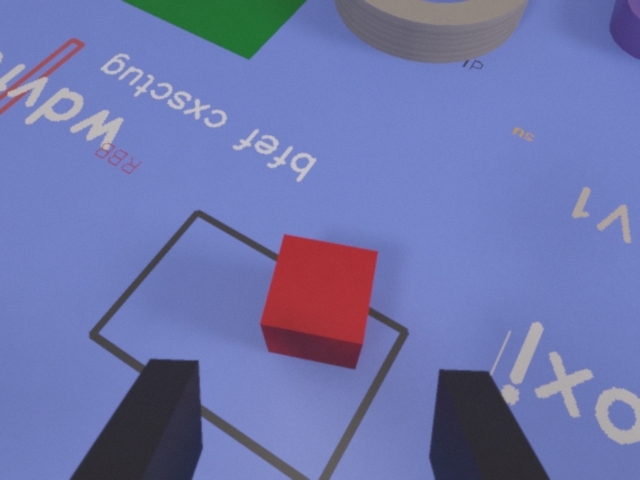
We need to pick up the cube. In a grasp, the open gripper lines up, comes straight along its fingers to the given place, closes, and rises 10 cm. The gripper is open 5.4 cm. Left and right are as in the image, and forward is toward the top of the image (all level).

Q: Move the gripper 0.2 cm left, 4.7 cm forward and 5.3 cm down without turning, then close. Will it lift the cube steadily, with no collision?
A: Yes

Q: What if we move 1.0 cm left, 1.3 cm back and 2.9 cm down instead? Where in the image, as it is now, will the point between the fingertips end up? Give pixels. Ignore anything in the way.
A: (280, 477)
